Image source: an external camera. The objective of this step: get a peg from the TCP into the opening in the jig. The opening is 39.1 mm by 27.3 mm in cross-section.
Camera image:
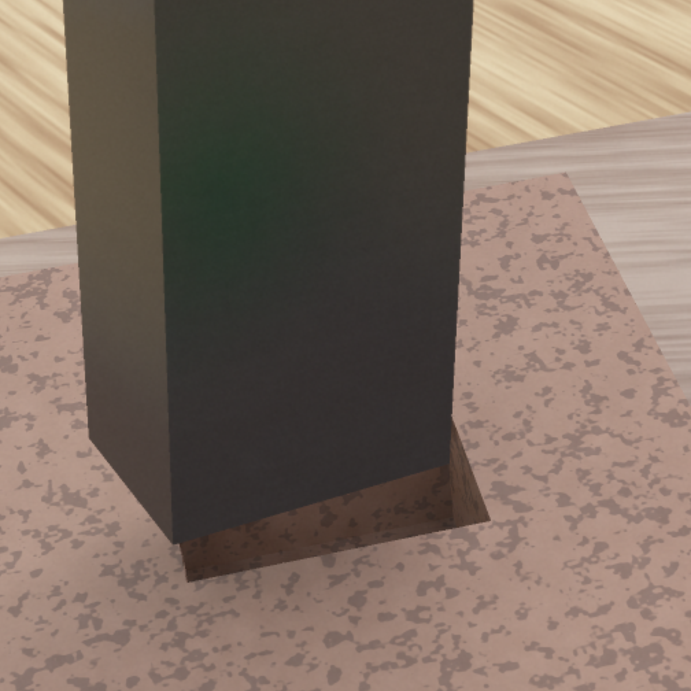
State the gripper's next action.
Tilt the peg's rear end 7.1 degrees left and 6.2 degrees to the near side, pivoting on its bottom. Roll it 17.9 degrees clockwise, as seen from its rear end. Move the peg 0.0061 m right and 0.0052 m to the far side. Then slide it straight in.

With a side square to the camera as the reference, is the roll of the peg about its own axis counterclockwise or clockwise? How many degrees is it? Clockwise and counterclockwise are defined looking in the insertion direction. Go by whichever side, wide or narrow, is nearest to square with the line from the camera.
Counterclockwise, 26.4 degrees

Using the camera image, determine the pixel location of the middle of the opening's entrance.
(320, 482)

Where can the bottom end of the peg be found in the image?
(267, 450)

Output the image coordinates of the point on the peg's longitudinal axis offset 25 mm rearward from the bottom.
(267, 275)

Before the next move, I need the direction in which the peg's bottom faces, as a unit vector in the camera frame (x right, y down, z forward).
[-0.02, 0.85, 0.52]

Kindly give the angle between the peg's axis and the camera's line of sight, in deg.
56.6 degrees

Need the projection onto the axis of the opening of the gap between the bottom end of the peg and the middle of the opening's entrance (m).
0.0110 m

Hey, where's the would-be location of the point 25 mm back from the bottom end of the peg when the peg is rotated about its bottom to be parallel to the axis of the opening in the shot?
(242, 289)

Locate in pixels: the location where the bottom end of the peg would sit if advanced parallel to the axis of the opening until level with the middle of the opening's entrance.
(278, 515)

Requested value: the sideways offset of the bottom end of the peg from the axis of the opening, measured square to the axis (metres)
0.0080 m
